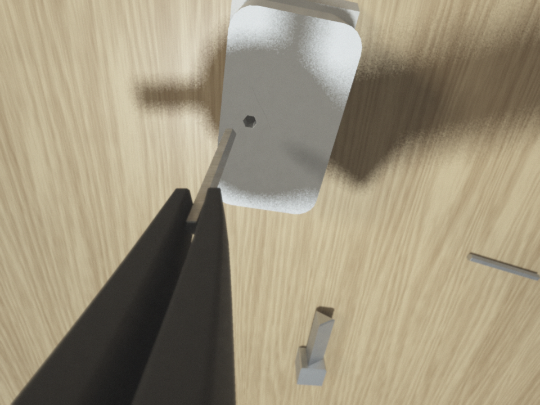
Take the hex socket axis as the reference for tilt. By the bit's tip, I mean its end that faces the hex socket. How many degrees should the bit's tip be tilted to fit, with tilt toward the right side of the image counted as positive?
-3°
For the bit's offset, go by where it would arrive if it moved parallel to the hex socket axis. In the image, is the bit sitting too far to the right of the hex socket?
No
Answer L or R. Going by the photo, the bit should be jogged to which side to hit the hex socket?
R
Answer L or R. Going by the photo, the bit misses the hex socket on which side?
L
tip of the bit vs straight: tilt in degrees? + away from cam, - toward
-3°
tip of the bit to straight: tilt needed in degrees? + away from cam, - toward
+3°
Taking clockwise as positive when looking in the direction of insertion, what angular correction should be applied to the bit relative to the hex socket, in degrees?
11°
